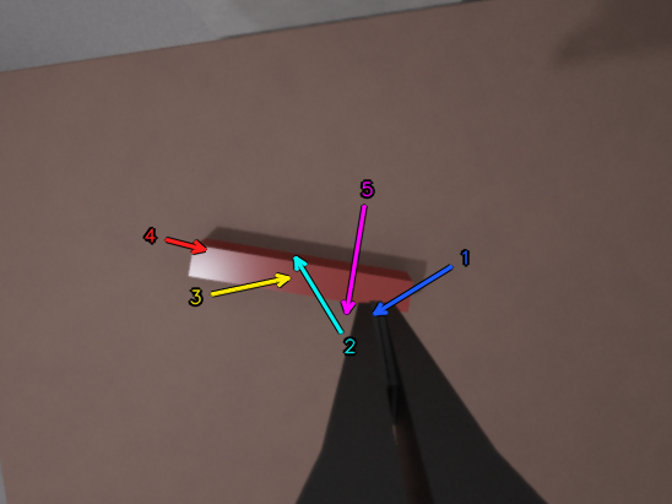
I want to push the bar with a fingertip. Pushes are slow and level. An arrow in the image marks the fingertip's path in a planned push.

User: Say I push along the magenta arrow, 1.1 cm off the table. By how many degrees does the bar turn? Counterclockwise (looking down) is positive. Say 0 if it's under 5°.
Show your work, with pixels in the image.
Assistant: The push goes from [364, 206] to [346, 312].
In the image, it goes mostly down.
The center of mass is at [302, 273].
The push's line passes right of the center of mass.
Pushing down, right of the center of mass, turns it clockwise.
Answer: -30
